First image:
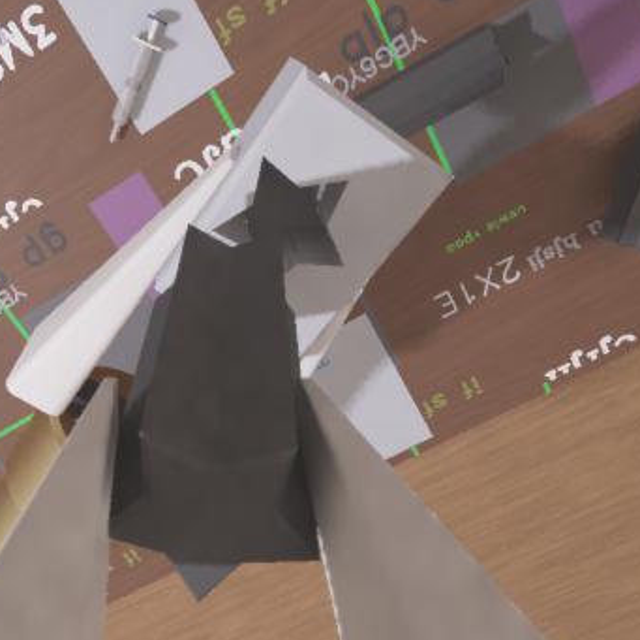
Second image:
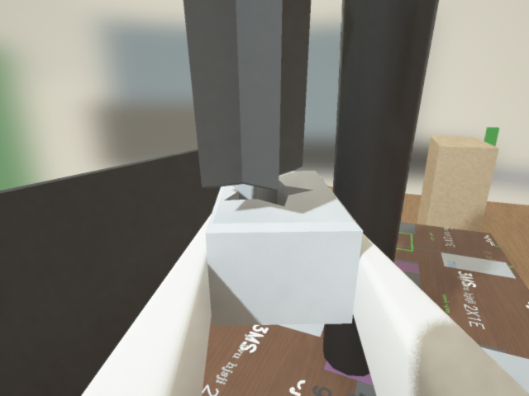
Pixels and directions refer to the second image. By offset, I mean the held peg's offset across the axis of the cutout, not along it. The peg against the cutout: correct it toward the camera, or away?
away
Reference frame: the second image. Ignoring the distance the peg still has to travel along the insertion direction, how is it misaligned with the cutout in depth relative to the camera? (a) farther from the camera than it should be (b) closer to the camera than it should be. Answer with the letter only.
b
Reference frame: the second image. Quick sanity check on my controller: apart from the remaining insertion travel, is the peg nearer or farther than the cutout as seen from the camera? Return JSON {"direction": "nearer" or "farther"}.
{"direction": "nearer"}
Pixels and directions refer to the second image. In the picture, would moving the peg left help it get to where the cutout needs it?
No
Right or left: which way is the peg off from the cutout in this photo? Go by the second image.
It's off to the left.
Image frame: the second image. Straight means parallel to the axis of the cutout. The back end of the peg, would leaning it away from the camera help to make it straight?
Yes
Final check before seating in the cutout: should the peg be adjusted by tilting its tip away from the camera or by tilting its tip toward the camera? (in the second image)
It should be adjusted by tilting its tip 5° toward the camera.
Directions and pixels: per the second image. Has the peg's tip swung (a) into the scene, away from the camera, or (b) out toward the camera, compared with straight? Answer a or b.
a
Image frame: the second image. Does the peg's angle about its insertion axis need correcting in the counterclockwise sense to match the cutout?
No.
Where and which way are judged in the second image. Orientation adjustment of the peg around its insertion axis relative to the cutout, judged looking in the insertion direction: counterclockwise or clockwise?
clockwise
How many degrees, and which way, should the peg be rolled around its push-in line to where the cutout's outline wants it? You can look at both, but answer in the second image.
11° clockwise.
